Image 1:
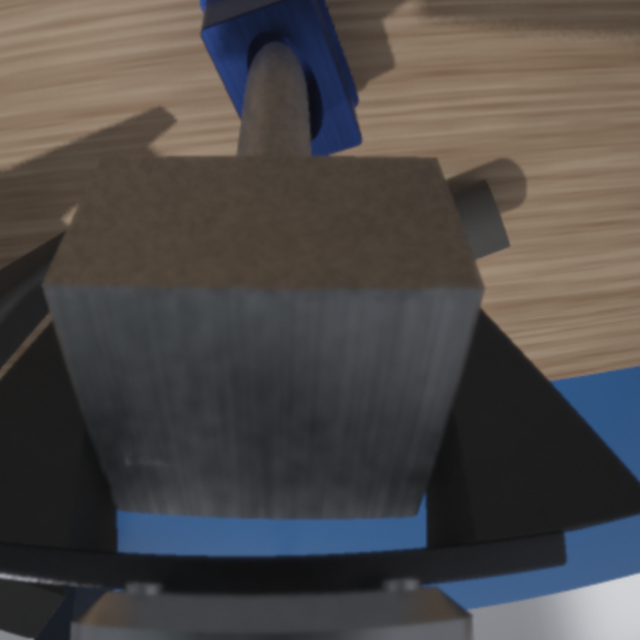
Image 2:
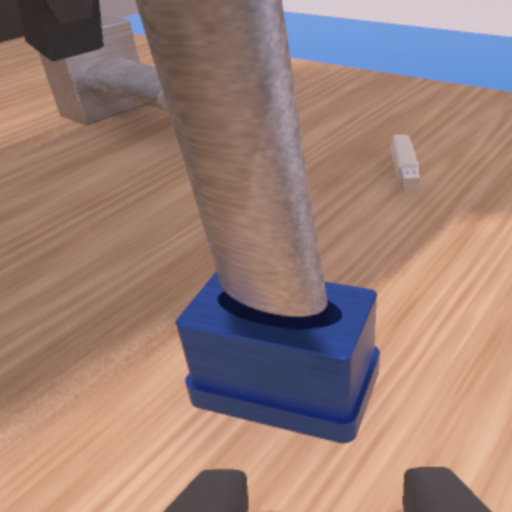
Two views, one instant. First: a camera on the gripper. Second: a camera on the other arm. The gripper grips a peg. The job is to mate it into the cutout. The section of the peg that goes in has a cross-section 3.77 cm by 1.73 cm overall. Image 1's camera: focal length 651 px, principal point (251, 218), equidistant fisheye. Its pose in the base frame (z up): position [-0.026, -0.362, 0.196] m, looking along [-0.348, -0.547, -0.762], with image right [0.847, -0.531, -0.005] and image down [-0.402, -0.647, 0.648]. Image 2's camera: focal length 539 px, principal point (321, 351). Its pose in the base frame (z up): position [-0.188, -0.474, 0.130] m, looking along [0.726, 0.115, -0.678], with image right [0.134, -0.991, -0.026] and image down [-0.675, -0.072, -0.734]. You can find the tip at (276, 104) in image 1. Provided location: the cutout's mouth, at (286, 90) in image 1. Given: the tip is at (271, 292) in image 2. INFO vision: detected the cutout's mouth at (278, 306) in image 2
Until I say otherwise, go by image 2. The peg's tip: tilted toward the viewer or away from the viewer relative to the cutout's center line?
toward
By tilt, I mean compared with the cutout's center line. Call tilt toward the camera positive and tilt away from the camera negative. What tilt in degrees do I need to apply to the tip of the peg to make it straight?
-2.5°
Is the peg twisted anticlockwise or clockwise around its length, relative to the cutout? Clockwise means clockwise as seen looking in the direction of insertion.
clockwise
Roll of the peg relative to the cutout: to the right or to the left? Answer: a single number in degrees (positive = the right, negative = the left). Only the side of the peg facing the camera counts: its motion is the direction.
-19.8
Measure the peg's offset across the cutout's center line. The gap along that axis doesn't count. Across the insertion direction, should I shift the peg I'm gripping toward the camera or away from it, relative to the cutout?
I should shift it away from the camera.
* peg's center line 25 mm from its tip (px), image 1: (274, 148)
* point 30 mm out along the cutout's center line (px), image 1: (290, 149)
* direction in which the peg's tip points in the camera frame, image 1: [0.05, -0.57, 0.82]
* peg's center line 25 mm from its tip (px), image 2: (252, 210)
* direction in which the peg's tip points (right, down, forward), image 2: [0.13, 0.75, 0.65]
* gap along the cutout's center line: 6.9 mm
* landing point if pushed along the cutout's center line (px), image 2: (273, 312)
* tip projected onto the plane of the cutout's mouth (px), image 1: (275, 92)
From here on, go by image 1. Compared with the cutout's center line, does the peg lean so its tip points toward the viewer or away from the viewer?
away
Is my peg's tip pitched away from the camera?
Yes.
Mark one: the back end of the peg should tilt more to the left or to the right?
right
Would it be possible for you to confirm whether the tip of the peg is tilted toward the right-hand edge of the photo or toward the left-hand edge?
It is tilted toward the right-hand edge.
